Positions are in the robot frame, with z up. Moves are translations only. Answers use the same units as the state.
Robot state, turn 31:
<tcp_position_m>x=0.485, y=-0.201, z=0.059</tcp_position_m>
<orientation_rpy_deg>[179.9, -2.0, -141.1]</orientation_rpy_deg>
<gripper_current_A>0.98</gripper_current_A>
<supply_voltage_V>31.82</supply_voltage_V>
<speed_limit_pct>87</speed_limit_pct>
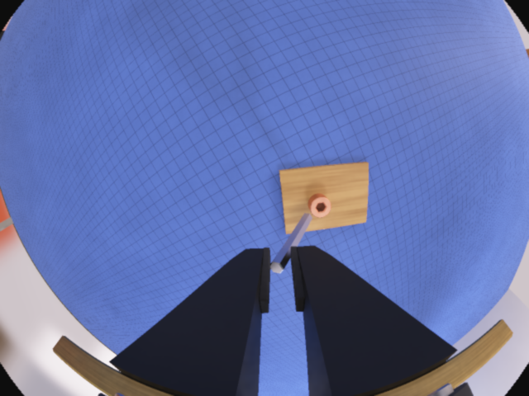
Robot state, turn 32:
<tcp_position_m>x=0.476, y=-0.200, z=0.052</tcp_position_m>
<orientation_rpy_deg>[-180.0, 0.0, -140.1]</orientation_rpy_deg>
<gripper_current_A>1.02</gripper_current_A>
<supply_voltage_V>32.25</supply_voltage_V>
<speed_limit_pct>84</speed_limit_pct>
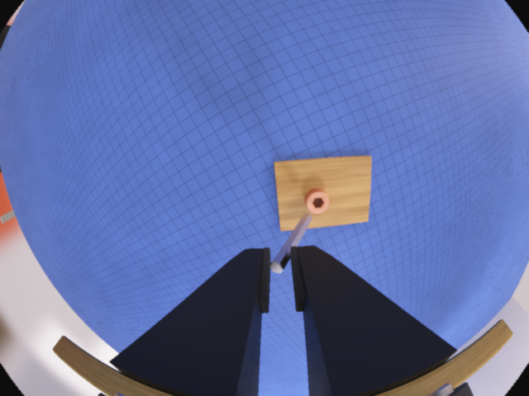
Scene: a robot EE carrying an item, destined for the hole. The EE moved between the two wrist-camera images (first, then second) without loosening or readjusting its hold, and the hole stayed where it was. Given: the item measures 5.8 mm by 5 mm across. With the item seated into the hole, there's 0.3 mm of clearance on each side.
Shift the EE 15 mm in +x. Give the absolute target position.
x=0.491, y=-0.200, z=0.052
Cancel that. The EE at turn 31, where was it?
x=0.485, y=-0.201, z=0.059
